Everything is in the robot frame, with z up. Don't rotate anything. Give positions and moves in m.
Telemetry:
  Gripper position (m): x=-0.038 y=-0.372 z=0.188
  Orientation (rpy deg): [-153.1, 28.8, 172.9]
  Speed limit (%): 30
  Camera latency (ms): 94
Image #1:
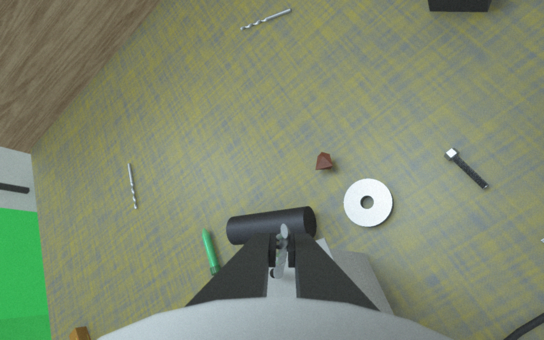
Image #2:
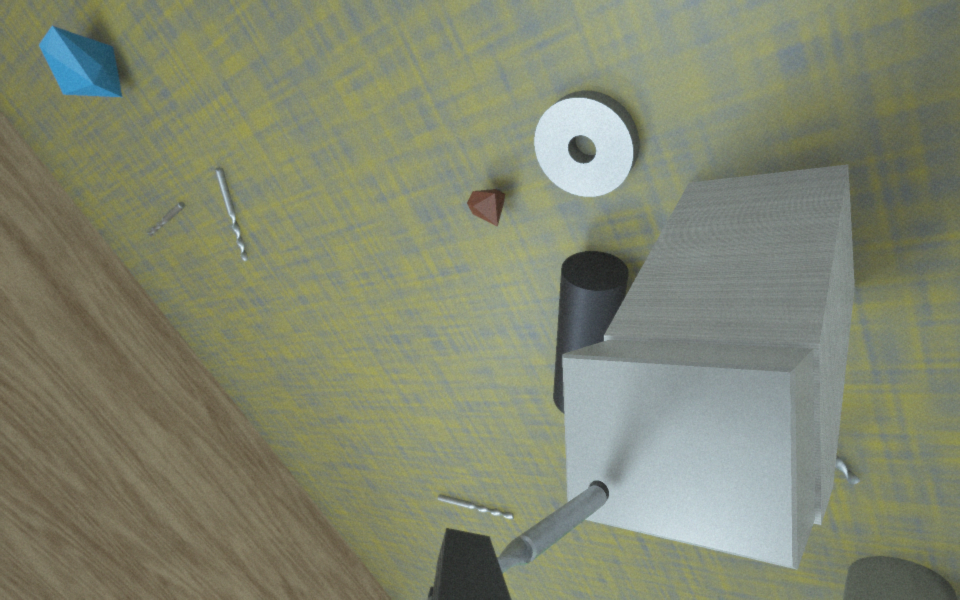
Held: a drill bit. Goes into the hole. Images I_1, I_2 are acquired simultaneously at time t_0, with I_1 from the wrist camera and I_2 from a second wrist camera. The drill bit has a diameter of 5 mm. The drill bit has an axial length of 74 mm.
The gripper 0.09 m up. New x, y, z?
x=-0.038 y=-0.372 z=0.278
